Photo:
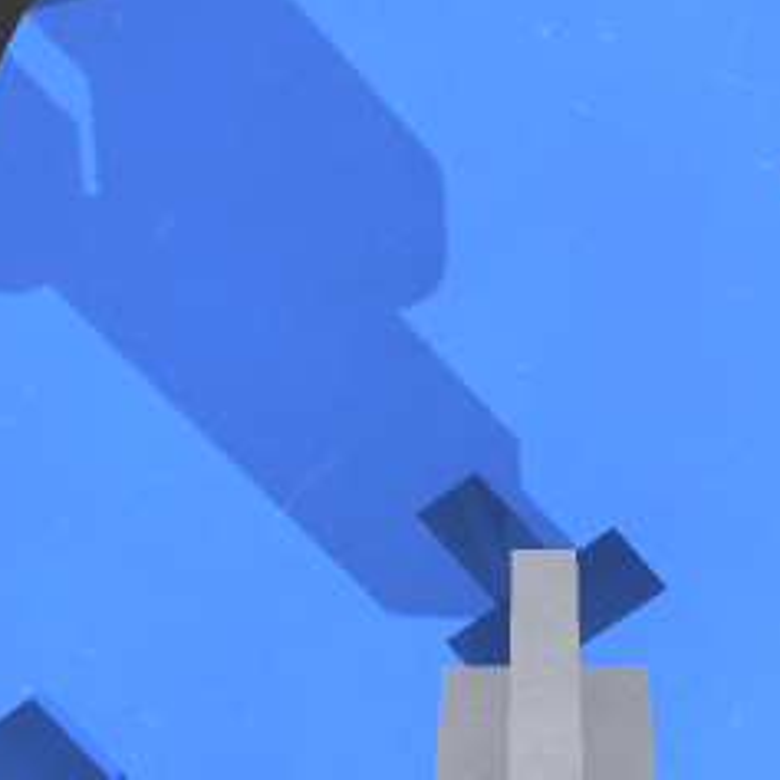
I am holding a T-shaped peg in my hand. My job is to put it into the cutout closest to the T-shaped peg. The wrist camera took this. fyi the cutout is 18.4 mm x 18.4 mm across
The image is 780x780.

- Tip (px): (544, 634)
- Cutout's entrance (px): (515, 569)
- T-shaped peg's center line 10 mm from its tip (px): (545, 707)
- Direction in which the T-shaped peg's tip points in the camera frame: [0.02, -0.32, 0.95]
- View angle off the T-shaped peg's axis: 33 deg
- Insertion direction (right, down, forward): [0.06, -0.31, 0.95]
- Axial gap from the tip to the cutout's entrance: 7.2 mm
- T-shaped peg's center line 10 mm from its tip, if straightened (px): (539, 705)
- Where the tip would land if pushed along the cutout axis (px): (547, 587)

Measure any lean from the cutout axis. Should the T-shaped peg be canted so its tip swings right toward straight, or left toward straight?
Right

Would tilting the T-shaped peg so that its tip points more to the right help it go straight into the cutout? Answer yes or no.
yes

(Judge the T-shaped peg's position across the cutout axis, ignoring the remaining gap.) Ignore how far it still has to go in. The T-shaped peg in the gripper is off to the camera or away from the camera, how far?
Away from the camera, 1.5 mm.

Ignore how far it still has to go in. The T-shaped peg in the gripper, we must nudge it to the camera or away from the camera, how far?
To the camera, 1.5 mm.

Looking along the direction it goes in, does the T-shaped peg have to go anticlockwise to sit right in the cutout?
Yes

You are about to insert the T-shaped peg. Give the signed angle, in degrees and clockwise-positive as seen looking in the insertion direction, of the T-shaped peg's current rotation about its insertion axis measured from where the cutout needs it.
+38°

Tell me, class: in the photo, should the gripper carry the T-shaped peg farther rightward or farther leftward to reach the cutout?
It should carry it farther leftward.

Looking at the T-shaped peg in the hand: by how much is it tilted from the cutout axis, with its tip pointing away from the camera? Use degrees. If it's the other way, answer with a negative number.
-1
